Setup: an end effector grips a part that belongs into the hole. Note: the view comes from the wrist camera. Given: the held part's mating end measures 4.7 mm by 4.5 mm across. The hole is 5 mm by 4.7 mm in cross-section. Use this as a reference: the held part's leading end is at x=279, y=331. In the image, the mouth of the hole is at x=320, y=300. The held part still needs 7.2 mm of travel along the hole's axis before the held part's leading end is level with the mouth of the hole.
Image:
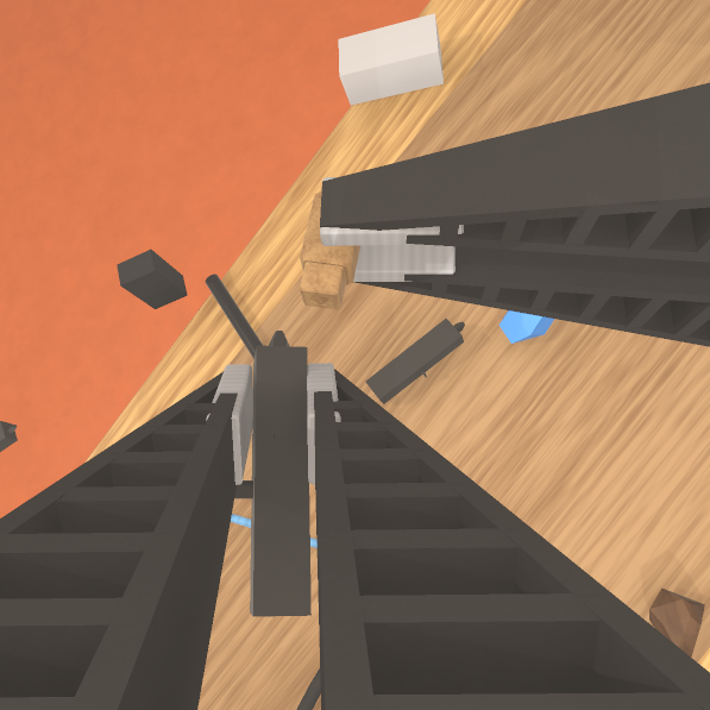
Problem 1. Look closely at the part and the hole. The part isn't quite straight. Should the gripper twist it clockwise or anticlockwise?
anticlockwise

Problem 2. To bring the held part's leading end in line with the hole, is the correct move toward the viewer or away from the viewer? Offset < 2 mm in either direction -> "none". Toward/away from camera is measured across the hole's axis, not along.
Toward

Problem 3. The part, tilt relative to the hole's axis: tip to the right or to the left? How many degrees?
Left, 13°

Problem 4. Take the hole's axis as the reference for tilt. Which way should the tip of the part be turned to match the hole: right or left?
Right

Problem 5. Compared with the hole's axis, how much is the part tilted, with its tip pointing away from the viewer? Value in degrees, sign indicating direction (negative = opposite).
+2

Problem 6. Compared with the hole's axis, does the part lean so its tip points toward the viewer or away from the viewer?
Away

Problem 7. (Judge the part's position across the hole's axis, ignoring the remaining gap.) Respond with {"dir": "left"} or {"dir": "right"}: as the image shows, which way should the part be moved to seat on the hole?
{"dir": "right"}

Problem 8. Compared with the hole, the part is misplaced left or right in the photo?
Left

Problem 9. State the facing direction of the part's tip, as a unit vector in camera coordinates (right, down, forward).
[-0.01, -0.95, 0.32]

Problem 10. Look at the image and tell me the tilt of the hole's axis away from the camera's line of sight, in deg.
67°

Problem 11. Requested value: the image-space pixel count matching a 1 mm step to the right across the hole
4.6

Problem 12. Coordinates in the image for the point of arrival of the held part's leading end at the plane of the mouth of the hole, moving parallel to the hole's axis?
x=286, y=302

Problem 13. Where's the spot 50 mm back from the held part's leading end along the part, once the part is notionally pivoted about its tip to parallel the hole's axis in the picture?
x=223, y=562

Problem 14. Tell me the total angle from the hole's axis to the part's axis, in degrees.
13°
